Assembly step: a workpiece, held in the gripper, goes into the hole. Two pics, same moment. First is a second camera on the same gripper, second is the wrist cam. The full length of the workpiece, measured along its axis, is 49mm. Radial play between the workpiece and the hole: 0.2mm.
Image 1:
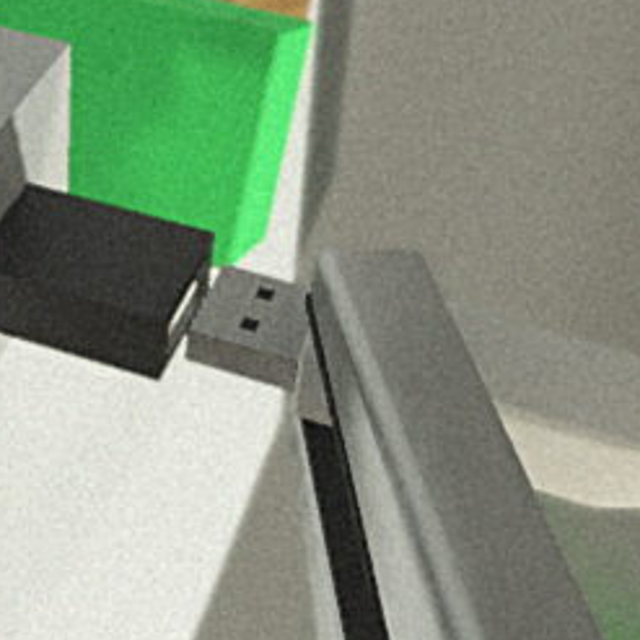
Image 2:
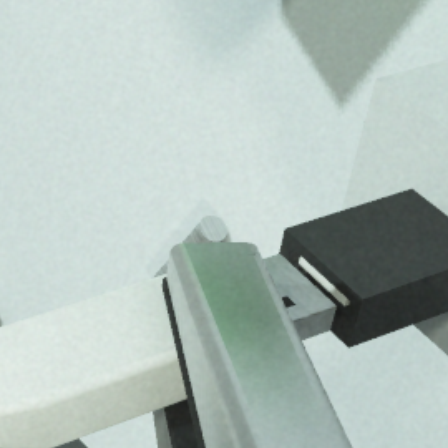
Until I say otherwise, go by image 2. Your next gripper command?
It's lined up and straight, so slide it straight in.
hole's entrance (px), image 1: [188, 306]
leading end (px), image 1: [203, 310]
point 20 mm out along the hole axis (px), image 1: [372, 358]
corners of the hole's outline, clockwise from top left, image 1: [208, 254], [205, 289], [166, 359], [169, 323]
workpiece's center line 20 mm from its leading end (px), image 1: [389, 364]
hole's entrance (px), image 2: [315, 287]
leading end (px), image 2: [305, 291]
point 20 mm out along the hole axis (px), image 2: [190, 330]
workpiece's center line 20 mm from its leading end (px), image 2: [178, 334]
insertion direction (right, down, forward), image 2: [0.90, -0.26, 0.34]
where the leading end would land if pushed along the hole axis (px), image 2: [316, 287]
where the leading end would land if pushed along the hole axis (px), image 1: [188, 306]
